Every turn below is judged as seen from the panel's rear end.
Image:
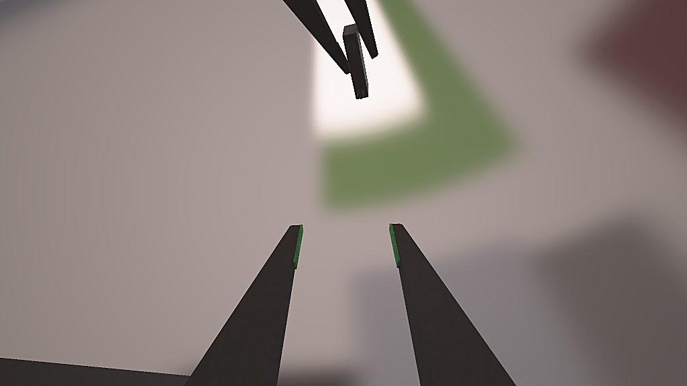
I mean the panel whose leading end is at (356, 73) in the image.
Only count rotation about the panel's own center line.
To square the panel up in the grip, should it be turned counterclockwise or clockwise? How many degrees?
clockwise, 19°

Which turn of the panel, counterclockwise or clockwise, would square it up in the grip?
clockwise
